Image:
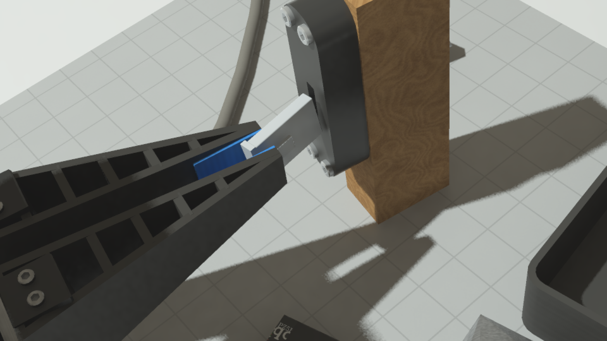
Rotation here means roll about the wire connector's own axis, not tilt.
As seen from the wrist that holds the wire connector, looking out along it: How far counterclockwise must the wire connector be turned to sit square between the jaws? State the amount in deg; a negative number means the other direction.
-6
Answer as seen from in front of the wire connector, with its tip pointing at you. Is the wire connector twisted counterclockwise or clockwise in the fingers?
Clockwise
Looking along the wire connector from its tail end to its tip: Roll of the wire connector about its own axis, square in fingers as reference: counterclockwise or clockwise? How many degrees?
Counterclockwise, 6 degrees
